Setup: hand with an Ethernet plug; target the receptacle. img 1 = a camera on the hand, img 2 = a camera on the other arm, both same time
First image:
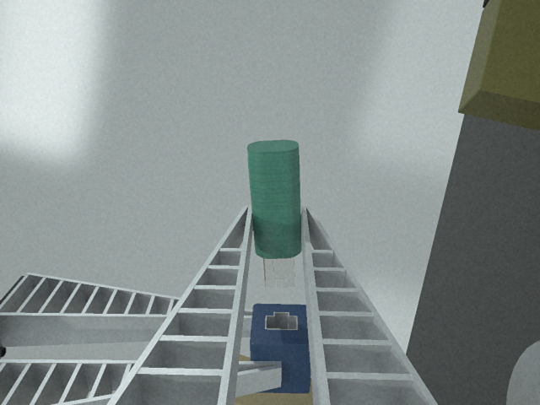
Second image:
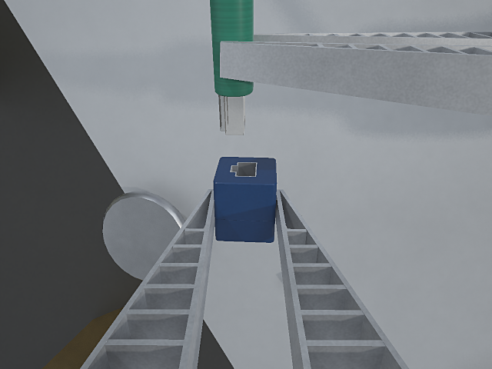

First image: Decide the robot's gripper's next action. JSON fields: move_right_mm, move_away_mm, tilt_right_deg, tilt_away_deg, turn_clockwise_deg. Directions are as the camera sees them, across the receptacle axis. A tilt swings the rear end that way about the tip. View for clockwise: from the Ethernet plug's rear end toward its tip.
{"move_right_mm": 0.9, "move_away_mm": -4.0, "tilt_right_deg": 4, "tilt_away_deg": -1, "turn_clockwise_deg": 0}
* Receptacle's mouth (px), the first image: (281, 322)
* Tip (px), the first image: (280, 282)
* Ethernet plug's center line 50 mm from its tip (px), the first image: (273, 162)
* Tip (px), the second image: (235, 129)
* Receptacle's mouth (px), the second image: (246, 169)
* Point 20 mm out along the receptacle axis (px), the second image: (246, 120)
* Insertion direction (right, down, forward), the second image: [0.00, 0.88, 0.47]
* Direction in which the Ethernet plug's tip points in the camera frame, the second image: [0.01, 0.85, 0.52]
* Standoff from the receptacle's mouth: 16.8 mm
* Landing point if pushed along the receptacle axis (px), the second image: (236, 169)
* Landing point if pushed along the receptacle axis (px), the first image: (279, 315)
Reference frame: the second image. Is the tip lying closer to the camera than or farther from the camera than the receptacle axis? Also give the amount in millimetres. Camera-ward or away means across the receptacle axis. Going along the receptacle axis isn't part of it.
Closer, 0.6 mm
